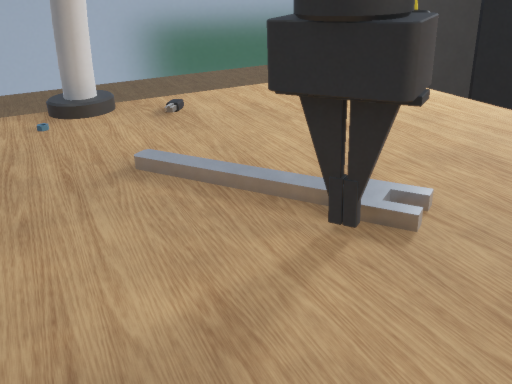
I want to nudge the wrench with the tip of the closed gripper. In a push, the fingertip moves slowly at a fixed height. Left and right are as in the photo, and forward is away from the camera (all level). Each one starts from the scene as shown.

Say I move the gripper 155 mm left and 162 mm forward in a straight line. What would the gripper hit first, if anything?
The wrench

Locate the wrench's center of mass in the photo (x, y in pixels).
(275, 182)

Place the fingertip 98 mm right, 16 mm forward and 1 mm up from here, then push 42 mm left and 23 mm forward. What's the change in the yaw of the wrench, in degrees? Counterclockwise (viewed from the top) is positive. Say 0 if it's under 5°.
0

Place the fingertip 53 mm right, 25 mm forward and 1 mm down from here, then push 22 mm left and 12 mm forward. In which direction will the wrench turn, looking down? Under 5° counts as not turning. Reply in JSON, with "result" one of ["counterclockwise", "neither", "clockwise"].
{"result": "neither"}

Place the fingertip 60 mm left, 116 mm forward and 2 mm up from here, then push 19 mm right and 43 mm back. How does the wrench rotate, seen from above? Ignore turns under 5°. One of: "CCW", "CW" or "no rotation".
no rotation

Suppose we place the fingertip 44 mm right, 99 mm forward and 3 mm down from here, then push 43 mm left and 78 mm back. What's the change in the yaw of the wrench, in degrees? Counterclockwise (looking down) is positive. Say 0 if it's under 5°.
-20

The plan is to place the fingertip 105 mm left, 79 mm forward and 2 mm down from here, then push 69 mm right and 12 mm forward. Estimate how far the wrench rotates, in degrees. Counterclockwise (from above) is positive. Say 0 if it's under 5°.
-9

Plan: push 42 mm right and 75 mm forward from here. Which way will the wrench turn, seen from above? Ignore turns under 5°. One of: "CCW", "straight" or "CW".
CCW

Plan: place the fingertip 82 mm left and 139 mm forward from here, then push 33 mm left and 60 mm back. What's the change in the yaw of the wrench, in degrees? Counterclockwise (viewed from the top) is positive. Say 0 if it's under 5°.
20

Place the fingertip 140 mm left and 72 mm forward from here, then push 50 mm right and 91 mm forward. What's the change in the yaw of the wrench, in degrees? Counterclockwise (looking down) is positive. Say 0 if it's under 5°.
-26
